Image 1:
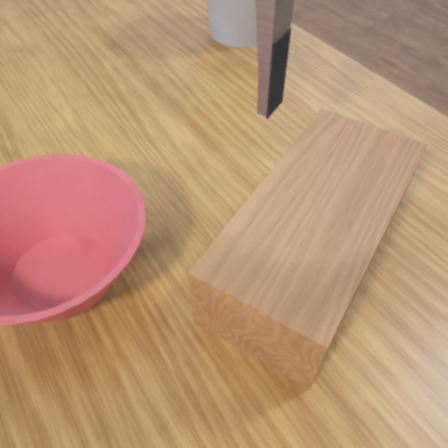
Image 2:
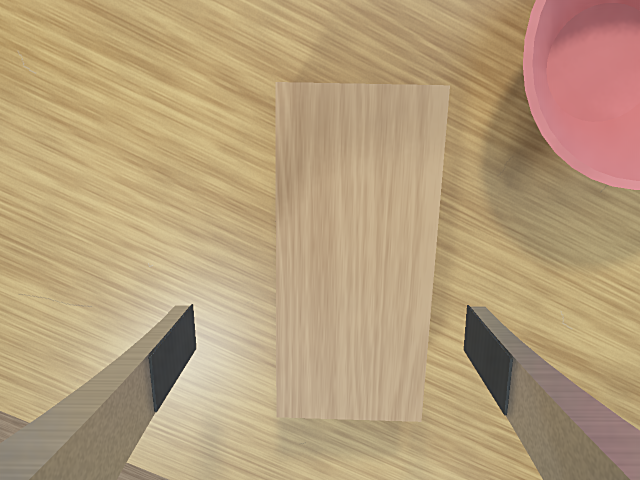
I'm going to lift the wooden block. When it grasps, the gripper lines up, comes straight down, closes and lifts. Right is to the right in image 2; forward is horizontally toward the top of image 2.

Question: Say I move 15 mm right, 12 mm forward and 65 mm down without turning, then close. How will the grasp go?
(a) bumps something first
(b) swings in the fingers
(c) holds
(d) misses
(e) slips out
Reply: c
